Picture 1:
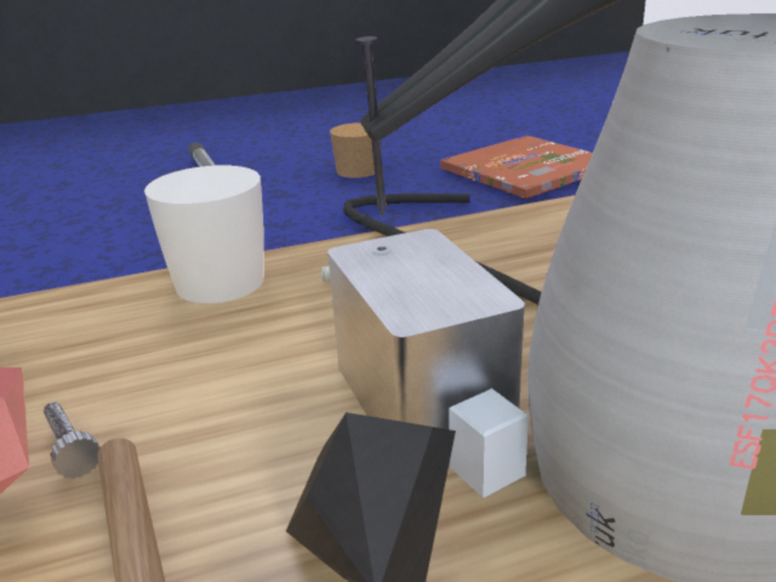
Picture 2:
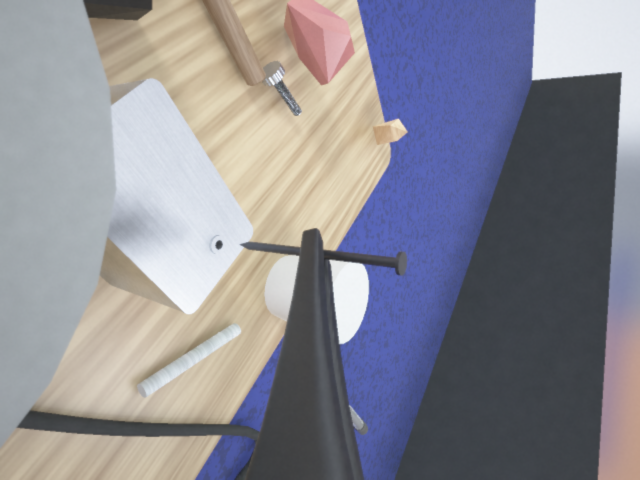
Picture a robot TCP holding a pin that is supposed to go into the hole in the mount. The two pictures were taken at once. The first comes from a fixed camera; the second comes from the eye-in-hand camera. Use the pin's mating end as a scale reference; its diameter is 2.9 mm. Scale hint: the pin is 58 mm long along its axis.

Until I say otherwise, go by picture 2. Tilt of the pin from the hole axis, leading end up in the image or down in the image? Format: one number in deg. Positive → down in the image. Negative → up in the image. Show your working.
Leading end at [240, 244]
50 mm back along its center line: [373, 260]
If it were straight, that would be at [371, 269]
The difference has a component of 9.6 px up in the image
At about 3.7 px/mm, that's 9.6 / 3.7 = 2.6 mm
Its back end leans asin(2.6 / 50) = 3° that way, so its leading end points down in the image
So: +3
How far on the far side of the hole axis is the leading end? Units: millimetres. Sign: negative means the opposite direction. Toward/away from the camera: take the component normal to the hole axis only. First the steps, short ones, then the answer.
Picture 2: leading end at [240, 244], hole at [219, 244]
Picture 1: leading end at [382, 217], hole at [381, 248]
Let g be the gap along the axis, d the offset away from picture 2's camera, and s the offset downward in picture 2
s ≈ -1.6 mm
In picture 2 it looks 6.8 mm out along the axis: 0.68 g + 0.74 d + 0.01 s = 6.8
In picture 1 it looks 1.0 mm across the axis (right is positive): -0.8 d + 0.59 s = 1.0
Solving: g = 12.7 mm, d = -2.4 mm
So: -2.4
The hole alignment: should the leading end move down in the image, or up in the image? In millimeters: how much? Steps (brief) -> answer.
Leading end at [240, 244], hole at [219, 244]
Gap along the axis ≈ 12.8 mm
Pushed straight in, it lands at [214, 239]
Its miss has a component of 4.3 px up in the image
Scale that way ≈ 2.75 px/mm
Offset = 4.3 / 2.75 = 1.6 mm
So: down, 1.6 mm
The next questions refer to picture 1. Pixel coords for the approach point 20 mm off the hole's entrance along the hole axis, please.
[378, 194]
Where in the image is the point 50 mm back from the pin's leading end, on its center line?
[369, 66]
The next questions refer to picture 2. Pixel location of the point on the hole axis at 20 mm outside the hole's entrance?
[259, 253]
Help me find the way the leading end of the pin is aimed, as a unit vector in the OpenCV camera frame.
[-0.84, -0.07, 0.54]
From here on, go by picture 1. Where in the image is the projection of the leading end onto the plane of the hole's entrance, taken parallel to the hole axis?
[384, 251]
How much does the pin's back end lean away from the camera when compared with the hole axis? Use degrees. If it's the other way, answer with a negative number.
-2
